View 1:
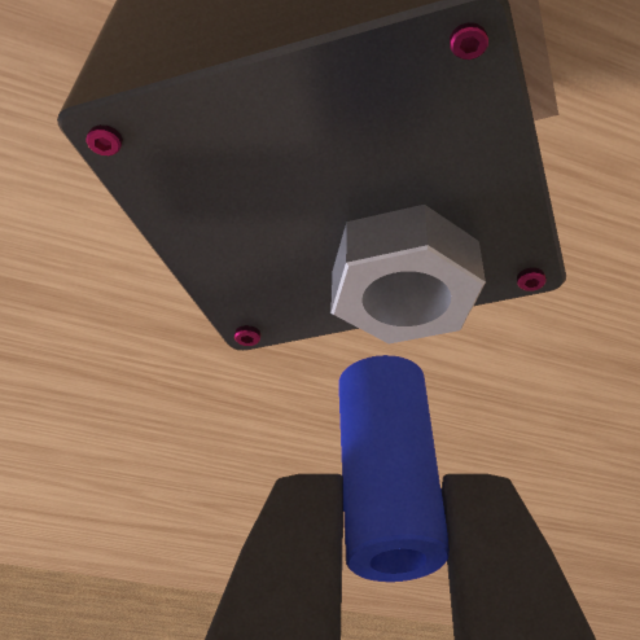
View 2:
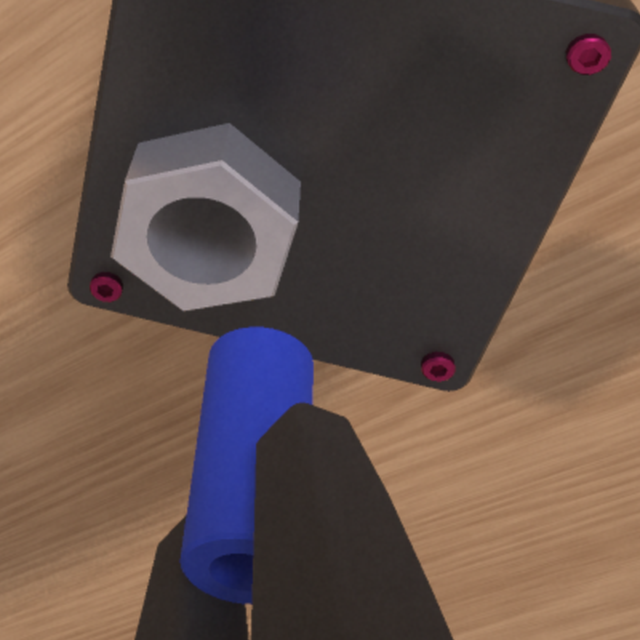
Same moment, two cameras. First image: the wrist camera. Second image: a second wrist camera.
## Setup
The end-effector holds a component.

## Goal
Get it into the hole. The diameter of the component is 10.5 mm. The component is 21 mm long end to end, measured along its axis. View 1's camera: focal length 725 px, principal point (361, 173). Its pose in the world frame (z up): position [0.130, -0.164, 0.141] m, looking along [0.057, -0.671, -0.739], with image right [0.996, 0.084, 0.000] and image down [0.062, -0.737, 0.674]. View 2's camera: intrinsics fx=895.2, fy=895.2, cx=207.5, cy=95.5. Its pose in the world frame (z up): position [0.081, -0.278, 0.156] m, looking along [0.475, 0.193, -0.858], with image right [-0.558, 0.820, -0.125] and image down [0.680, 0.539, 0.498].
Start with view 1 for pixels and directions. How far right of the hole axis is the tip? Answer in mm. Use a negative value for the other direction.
-4
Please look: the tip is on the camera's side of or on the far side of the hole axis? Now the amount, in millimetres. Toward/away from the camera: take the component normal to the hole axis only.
camera's side, 7 mm
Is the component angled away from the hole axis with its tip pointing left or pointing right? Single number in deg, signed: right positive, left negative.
-3
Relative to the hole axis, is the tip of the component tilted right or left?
left
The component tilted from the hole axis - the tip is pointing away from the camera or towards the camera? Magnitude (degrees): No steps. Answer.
away, 3°
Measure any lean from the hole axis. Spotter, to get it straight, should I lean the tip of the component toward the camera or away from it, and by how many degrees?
Toward the camera, 3°
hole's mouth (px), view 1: (406, 300)
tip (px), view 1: (381, 381)
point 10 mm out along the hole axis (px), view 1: (409, 358)
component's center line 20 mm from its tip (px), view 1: (397, 552)
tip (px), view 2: (260, 363)
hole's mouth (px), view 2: (201, 242)
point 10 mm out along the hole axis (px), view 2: (189, 301)
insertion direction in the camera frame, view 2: [0.12, -0.50, 0.86]
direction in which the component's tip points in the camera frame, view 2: [0.11, -0.56, 0.82]
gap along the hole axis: 18 mm
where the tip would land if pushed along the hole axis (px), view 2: (272, 247)
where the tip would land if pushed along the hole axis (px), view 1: (378, 268)
